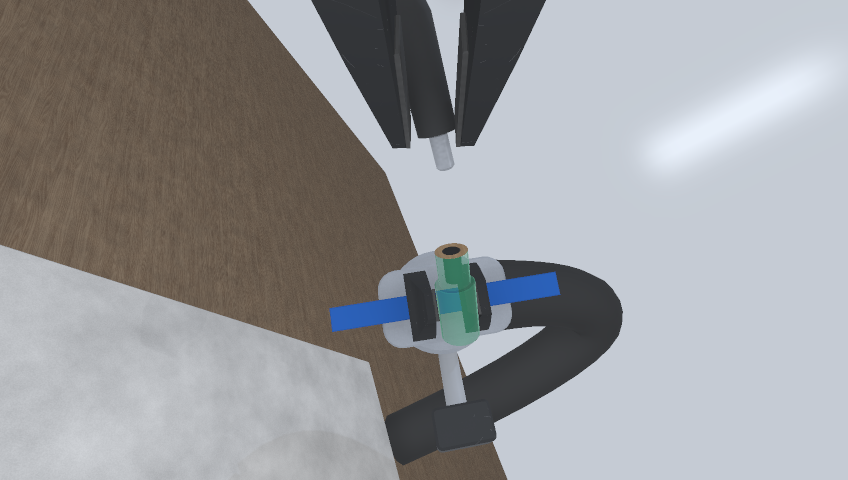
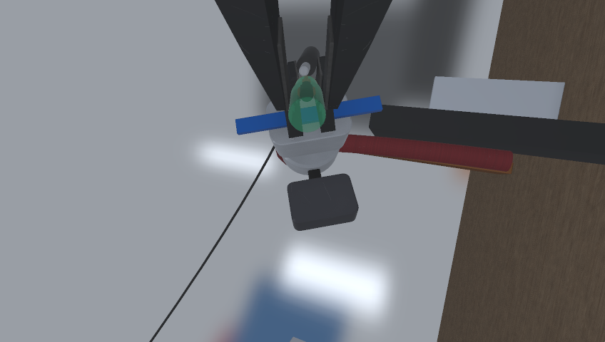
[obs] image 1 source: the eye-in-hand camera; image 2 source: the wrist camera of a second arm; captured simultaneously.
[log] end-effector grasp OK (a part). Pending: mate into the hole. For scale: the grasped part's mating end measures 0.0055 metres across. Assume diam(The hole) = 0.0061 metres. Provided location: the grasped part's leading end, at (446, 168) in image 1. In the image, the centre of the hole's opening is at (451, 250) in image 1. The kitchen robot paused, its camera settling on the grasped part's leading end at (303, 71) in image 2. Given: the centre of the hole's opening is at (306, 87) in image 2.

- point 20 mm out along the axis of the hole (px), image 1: (444, 192)
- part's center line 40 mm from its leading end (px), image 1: (409, 19)
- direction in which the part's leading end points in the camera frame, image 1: [0.26, 0.88, 0.41]
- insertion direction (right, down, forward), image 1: [0.13, 0.90, 0.42]
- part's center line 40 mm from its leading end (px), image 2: (311, 55)
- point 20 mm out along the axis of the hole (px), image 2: (306, 76)
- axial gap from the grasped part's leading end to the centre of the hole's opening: 27.0 mm
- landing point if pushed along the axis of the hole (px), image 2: (303, 86)
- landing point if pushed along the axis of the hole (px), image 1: (455, 249)
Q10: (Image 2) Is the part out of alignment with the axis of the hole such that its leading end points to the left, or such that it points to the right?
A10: left
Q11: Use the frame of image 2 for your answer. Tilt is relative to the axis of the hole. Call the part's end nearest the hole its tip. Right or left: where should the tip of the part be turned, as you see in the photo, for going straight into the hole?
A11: right
